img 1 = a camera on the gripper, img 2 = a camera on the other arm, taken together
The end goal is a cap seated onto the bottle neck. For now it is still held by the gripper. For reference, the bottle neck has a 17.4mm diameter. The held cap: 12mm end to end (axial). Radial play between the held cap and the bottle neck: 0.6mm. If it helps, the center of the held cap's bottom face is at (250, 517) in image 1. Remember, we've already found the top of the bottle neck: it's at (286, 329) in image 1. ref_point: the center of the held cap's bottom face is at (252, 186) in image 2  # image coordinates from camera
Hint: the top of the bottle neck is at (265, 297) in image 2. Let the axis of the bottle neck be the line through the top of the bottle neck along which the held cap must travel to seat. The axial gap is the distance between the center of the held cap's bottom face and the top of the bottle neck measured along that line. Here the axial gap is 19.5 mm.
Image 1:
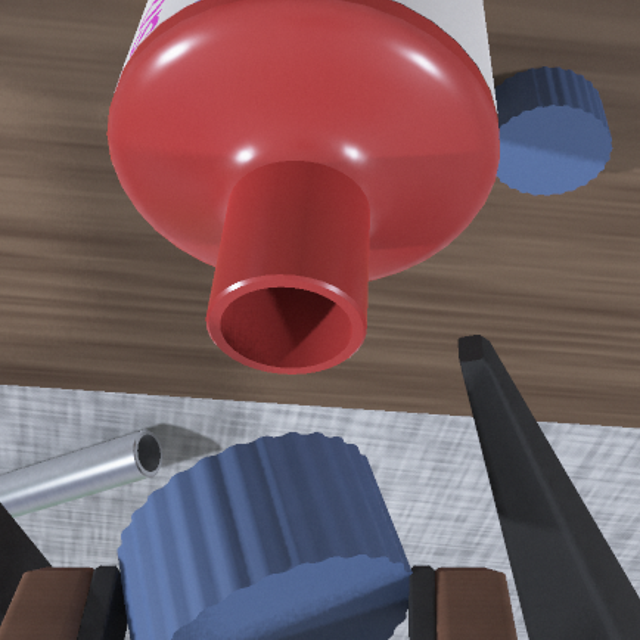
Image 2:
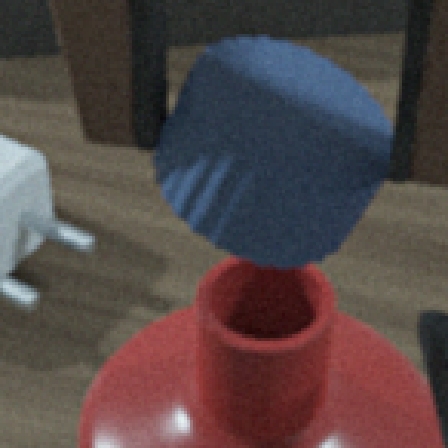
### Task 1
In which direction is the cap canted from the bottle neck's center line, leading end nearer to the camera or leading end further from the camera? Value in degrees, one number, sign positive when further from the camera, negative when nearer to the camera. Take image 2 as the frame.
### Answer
1
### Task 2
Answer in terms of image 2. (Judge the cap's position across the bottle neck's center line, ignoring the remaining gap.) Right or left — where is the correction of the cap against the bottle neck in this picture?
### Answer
Right
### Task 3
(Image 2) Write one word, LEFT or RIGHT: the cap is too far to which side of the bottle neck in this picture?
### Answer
LEFT
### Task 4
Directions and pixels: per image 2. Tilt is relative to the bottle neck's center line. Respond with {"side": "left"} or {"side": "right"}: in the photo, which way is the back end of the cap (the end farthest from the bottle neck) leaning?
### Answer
{"side": "right"}
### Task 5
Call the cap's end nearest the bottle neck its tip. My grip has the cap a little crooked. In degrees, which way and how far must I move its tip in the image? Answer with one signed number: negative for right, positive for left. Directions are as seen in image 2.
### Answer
-22°
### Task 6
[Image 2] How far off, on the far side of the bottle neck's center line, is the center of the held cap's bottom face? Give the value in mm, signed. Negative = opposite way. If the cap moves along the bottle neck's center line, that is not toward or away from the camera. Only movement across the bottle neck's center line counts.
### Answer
-2
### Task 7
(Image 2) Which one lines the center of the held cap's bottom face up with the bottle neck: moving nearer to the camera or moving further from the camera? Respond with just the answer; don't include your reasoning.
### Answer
further
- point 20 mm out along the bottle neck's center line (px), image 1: (266, 512)
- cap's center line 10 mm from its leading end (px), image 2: (288, 122)
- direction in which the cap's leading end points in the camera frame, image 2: [-0.33, 0.64, 0.70]
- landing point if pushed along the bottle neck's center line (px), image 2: (249, 306)
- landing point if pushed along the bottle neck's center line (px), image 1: (272, 339)
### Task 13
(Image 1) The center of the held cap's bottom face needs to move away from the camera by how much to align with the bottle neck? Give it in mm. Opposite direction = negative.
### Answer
-2
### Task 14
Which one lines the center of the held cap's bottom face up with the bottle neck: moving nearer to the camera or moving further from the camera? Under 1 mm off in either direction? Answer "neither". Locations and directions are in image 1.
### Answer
nearer
